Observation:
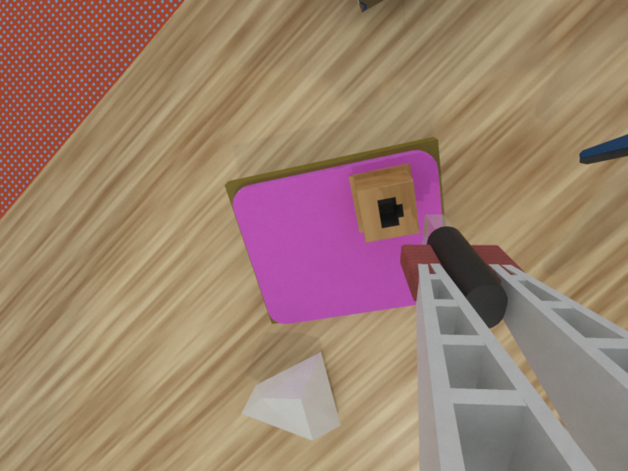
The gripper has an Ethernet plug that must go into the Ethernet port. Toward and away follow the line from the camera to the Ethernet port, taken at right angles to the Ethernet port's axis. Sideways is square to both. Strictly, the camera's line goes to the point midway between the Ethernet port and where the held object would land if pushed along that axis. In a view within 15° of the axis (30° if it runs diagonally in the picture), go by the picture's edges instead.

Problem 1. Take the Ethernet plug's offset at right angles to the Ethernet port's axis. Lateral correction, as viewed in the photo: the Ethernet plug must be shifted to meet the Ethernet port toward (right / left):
Left
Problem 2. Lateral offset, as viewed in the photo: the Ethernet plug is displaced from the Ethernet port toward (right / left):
Right
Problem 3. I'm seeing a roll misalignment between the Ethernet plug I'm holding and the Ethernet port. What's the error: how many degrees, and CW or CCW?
12° CW
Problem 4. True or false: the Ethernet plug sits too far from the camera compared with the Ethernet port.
True
